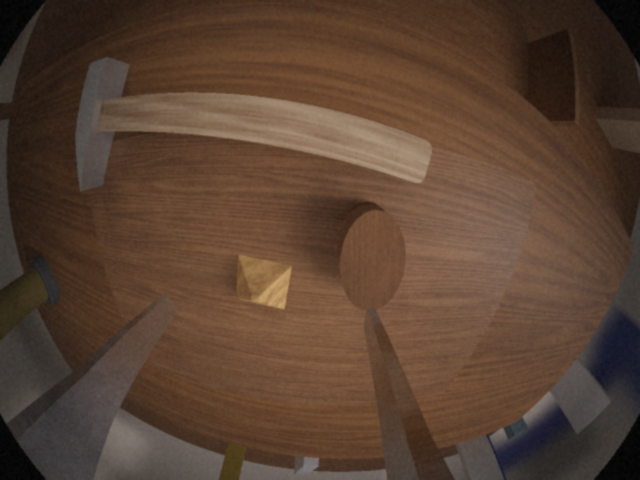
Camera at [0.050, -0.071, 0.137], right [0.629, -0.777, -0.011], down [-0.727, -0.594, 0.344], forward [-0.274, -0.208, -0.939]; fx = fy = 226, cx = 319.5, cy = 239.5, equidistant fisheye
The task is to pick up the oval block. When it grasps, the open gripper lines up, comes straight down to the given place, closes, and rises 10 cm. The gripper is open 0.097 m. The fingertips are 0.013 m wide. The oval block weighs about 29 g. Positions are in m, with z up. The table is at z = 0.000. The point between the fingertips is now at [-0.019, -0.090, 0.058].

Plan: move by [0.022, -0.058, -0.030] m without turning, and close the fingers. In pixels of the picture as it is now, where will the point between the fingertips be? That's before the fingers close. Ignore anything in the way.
[370, 308]

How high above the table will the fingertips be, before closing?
0.028 m

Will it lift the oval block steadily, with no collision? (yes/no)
no

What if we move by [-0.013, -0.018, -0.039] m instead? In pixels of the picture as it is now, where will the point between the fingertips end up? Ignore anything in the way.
[286, 302]

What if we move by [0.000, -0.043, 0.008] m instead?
[330, 367]

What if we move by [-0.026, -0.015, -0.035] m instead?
[269, 315]

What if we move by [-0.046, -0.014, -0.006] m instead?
[243, 361]
